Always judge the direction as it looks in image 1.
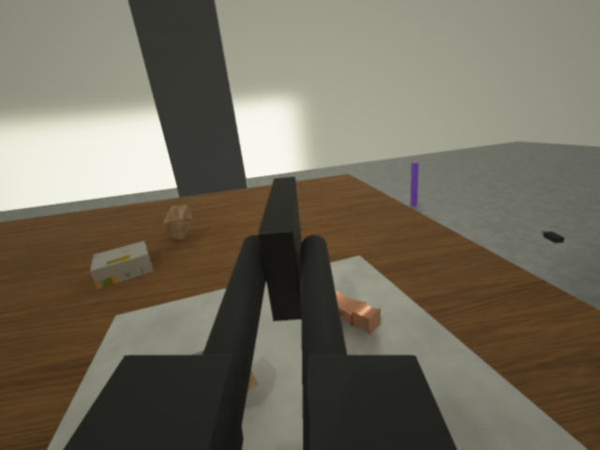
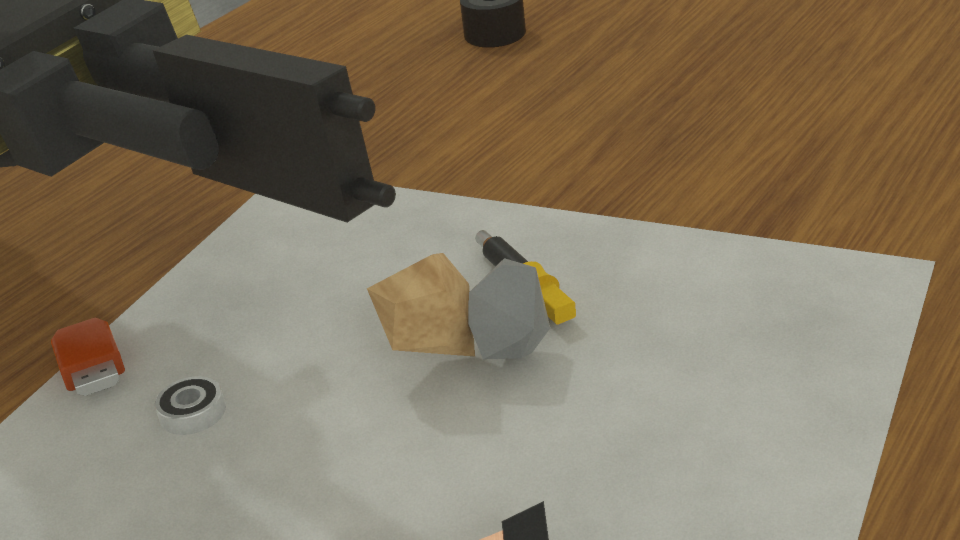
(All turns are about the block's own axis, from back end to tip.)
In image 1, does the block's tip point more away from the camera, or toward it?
away
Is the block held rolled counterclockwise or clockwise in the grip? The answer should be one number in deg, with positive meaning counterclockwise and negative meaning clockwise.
5
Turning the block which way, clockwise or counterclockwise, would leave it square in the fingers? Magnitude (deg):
clockwise, 5 degrees
